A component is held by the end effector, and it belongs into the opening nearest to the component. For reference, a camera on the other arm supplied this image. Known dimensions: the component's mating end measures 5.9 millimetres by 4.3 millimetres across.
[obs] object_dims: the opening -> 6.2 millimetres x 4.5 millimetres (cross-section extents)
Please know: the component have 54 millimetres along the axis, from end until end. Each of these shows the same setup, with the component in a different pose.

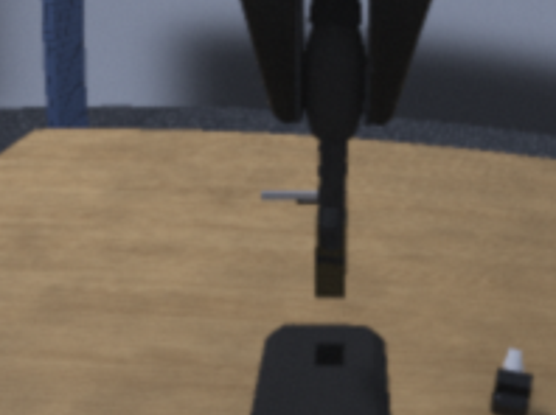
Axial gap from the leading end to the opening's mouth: 0.011 m

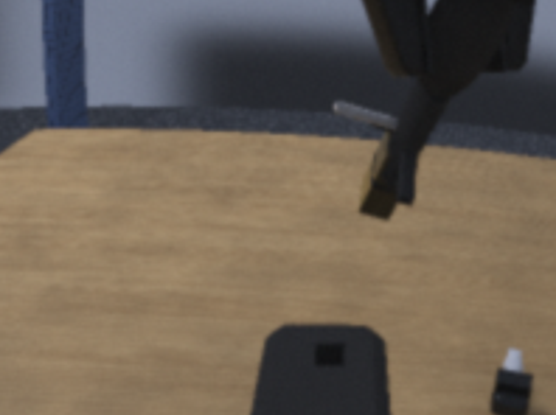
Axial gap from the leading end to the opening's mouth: 0.025 m
